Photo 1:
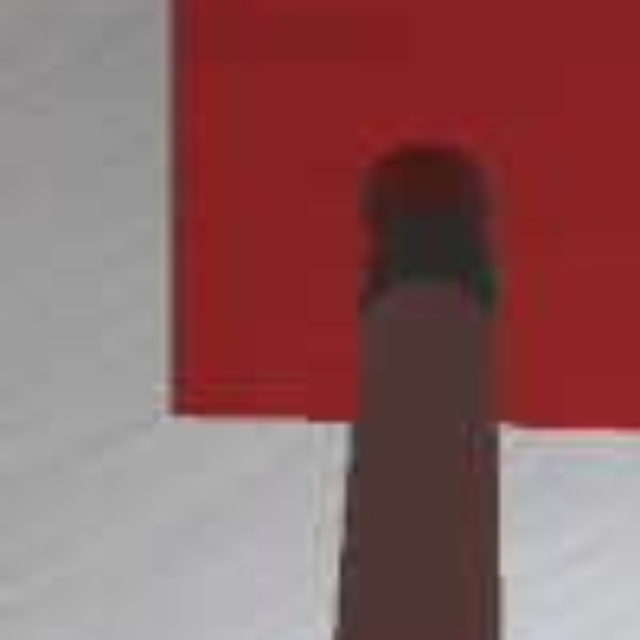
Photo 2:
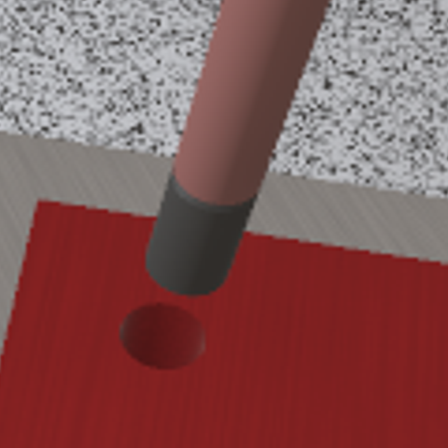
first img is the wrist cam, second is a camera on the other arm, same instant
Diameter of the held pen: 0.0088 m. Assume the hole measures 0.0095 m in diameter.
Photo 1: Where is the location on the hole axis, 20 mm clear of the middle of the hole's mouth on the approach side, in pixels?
[422, 330]
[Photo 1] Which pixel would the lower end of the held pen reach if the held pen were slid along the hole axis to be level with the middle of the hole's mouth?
[429, 197]
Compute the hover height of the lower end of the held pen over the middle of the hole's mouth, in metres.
0.0111 m
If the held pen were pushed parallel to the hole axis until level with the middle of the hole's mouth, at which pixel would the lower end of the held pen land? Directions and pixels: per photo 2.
[168, 339]
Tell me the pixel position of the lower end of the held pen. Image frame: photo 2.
[184, 270]
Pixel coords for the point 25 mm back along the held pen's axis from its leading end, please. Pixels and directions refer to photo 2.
[246, 86]
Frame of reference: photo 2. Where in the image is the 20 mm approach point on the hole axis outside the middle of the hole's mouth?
[193, 207]
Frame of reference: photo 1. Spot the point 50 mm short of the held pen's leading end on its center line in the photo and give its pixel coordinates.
[419, 601]
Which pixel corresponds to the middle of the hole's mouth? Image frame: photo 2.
[162, 335]
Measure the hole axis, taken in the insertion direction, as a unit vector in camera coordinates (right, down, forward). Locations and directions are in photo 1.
[0.00, -0.37, 0.93]
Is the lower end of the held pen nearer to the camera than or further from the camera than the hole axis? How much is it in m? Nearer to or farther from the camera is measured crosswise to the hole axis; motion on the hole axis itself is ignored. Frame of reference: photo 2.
Nearer, 0.0003 m
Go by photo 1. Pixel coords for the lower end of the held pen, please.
[428, 264]
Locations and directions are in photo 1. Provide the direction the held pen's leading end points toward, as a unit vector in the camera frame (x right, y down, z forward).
[0.00, -0.31, 0.95]
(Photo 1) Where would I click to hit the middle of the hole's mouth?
[424, 205]
